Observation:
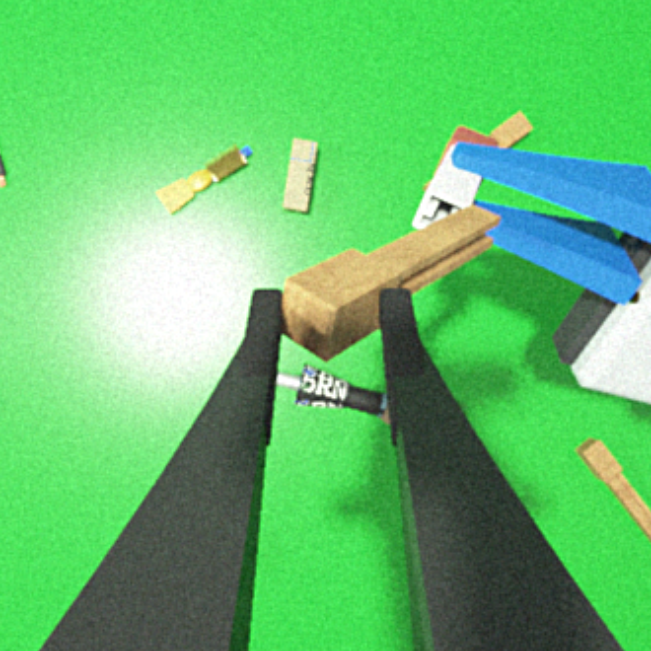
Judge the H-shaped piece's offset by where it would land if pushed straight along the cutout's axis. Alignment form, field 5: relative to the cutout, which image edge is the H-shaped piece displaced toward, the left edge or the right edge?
Right edge
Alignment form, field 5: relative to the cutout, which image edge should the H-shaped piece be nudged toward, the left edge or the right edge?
Left edge
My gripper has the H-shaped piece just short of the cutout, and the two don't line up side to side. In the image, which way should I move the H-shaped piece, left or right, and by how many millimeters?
Left, 12 mm
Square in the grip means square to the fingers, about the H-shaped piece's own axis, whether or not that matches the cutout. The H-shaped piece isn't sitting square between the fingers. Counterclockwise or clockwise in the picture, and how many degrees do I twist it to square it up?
Counterclockwise, 11.9°
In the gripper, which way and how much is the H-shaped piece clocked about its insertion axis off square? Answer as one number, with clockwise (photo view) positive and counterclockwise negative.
11.9°
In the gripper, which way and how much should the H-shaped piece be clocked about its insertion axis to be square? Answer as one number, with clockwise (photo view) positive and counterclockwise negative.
-11.9°
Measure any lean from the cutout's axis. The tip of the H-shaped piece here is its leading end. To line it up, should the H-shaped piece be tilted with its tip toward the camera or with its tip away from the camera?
Tilt it 1.8° with its tip toward the camera.
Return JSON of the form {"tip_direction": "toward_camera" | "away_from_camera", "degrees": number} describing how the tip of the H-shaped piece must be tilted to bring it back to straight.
{"tip_direction": "toward_camera", "degrees": 1.8}
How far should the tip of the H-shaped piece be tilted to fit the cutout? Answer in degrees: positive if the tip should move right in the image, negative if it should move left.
-20.9°
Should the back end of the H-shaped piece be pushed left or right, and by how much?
Right, 20.9°
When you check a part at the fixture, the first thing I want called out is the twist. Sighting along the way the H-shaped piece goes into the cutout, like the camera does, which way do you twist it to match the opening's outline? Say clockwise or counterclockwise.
clockwise
